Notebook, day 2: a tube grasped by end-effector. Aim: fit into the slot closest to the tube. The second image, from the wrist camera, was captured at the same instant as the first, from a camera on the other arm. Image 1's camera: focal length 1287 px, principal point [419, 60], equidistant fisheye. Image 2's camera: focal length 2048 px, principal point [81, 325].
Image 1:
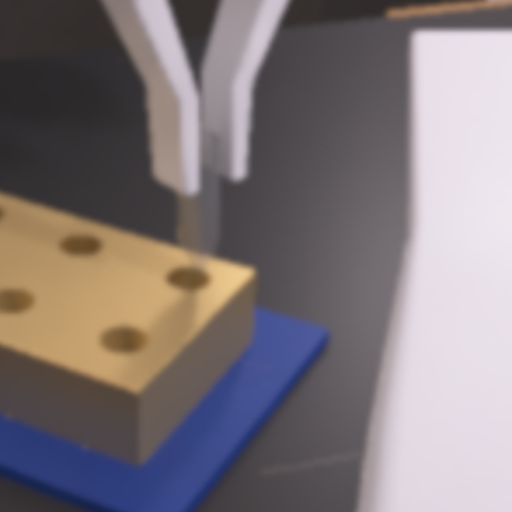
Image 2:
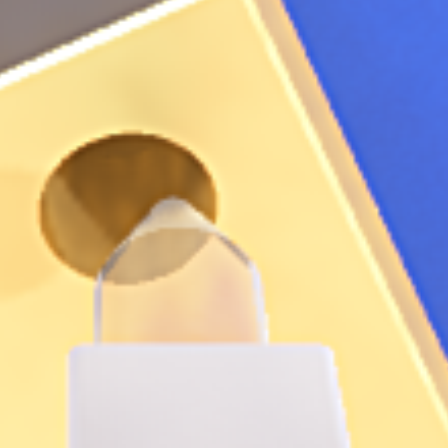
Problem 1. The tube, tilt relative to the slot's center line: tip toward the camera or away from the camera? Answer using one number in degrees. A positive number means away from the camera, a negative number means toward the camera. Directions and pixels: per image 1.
-2
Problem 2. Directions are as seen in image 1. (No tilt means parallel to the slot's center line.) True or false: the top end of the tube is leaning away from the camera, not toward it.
True
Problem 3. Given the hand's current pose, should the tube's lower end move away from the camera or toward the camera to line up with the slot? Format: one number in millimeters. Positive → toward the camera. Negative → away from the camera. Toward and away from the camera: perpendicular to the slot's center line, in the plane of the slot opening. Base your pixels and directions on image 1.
-1
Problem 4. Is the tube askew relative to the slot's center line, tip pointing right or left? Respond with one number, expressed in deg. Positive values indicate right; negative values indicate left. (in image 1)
2
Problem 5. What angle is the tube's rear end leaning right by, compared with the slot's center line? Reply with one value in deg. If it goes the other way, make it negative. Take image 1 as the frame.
-2
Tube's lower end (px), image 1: [199, 270]
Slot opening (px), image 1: [188, 278]
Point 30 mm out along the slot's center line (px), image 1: [191, 175]
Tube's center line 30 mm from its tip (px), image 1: [199, 164]
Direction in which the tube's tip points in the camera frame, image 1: [-0.06, 0.94, 0.32]
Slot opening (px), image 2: [128, 210]
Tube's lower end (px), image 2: [172, 214]
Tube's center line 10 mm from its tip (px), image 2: [178, 303]
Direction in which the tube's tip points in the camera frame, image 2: [0.00, -0.59, 0.81]
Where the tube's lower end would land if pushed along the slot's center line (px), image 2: [168, 189]
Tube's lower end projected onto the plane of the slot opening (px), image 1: [199, 281]
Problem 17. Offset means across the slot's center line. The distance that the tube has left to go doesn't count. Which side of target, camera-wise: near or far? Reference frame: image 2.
Near.
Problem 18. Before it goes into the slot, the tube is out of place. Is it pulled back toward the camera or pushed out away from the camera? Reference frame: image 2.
Pulled back
